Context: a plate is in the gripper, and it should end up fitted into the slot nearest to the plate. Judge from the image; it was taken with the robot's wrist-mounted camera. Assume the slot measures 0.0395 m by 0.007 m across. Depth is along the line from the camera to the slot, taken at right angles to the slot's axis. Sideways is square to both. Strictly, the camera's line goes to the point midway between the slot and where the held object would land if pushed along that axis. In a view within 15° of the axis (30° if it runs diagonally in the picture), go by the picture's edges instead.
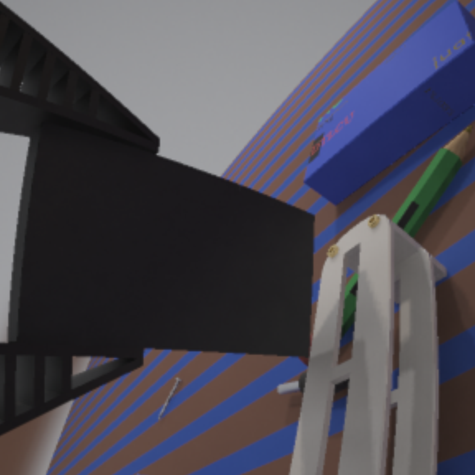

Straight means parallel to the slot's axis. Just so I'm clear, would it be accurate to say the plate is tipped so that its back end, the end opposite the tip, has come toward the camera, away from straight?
Yes

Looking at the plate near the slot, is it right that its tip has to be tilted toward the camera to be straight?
Yes

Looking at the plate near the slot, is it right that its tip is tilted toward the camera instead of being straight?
No

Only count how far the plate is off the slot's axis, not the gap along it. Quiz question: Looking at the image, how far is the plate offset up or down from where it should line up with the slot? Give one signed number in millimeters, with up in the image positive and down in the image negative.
-3.3 mm

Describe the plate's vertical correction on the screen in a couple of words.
Move it up

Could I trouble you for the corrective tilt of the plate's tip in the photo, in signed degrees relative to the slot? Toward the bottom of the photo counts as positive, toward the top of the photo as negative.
+12°

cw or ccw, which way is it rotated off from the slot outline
cw

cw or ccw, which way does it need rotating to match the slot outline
ccw

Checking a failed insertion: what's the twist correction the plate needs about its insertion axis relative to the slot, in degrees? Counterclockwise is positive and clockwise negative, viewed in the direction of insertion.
21°

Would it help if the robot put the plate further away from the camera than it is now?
No
